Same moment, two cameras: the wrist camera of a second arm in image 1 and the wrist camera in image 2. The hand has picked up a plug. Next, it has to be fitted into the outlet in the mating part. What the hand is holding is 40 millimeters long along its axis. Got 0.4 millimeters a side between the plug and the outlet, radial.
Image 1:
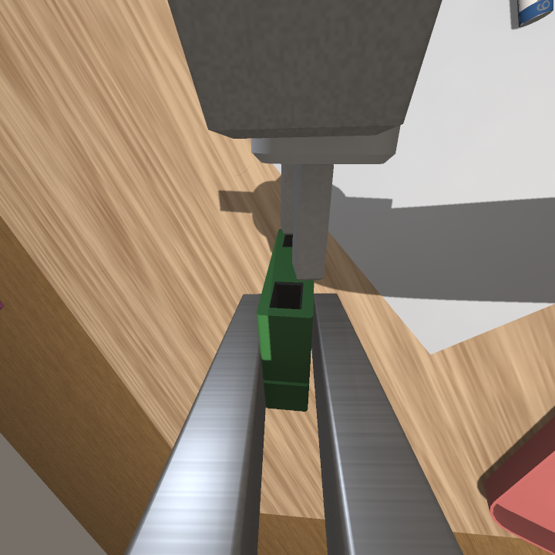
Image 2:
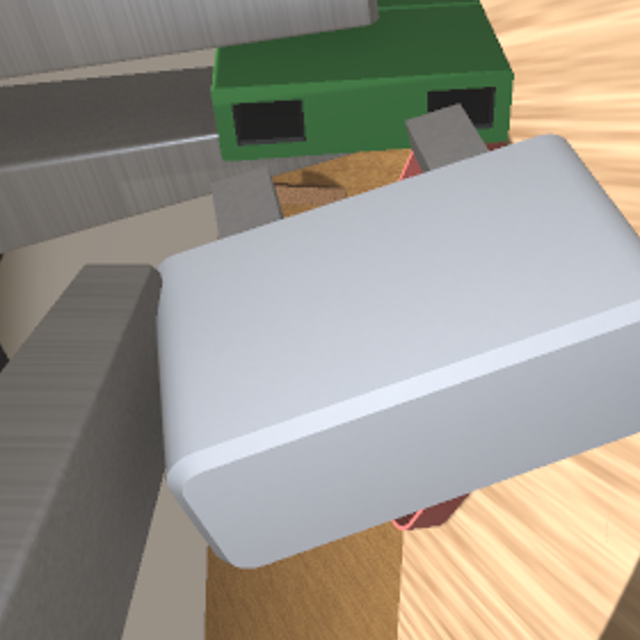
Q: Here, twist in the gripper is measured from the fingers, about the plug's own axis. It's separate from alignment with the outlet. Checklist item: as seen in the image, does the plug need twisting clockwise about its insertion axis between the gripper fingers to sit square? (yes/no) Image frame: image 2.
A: Yes

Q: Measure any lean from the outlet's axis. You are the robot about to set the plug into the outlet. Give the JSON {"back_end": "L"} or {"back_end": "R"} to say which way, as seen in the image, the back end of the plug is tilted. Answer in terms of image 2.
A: {"back_end": "R"}

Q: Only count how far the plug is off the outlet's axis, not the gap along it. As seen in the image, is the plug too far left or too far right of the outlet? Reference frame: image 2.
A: Too far left

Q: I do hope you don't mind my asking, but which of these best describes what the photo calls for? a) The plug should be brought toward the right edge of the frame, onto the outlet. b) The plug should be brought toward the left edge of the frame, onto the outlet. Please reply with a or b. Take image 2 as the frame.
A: a

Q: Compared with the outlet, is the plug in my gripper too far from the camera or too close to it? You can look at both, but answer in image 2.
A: It's too far from the camera.

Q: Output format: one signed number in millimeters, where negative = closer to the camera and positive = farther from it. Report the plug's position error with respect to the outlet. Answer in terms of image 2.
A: 1.0

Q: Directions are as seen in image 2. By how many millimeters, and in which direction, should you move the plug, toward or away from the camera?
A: 1.0 mm toward the camera

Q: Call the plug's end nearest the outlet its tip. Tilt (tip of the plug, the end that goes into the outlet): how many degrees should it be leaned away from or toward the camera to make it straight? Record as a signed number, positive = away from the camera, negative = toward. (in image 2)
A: 2°

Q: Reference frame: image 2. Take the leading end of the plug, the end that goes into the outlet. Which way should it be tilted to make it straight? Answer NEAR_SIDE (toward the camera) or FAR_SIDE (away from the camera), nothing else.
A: FAR_SIDE

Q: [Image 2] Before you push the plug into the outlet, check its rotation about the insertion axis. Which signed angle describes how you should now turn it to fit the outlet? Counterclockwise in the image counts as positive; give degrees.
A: -11°
